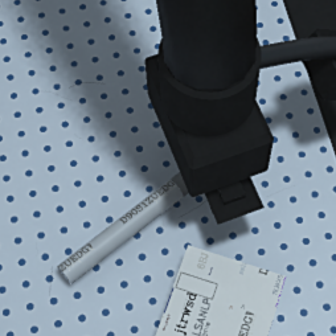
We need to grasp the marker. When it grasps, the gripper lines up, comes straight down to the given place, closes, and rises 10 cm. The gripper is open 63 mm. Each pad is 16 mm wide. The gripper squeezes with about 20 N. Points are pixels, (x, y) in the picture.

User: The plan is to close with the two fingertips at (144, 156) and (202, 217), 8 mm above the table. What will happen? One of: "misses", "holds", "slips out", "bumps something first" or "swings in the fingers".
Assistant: holds
